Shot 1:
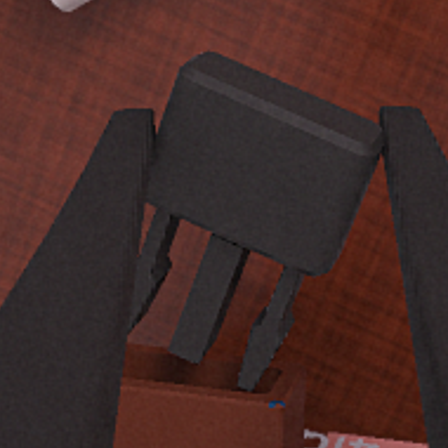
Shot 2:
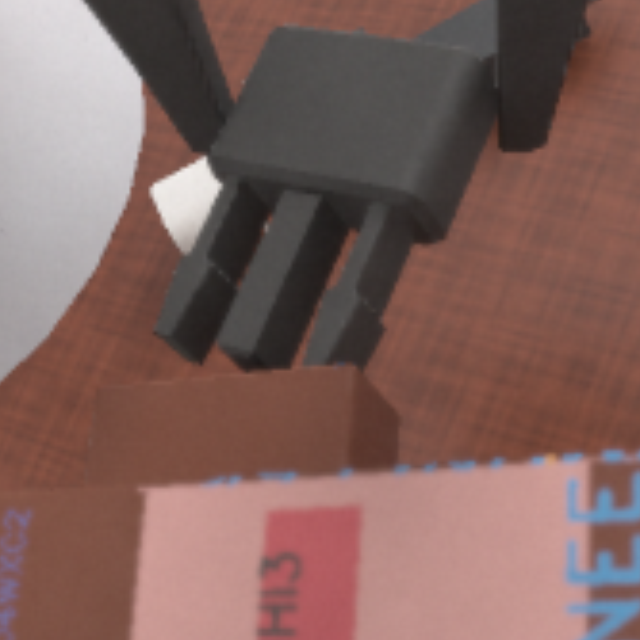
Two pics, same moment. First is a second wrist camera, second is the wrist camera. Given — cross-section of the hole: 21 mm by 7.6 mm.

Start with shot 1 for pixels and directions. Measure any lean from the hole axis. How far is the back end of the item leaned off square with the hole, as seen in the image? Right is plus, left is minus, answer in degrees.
18°
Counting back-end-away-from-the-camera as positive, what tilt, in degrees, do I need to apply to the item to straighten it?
6 degrees
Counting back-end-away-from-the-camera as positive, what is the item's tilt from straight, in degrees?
-6 degrees
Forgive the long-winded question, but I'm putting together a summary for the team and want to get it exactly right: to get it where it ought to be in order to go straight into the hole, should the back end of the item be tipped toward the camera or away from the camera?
Away
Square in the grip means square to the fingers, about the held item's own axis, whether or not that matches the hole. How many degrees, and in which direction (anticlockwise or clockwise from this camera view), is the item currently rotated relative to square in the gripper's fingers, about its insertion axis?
17°, clockwise
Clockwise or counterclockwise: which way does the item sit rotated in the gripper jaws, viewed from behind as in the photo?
Clockwise
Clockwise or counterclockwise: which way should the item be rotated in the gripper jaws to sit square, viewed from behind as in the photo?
Counterclockwise
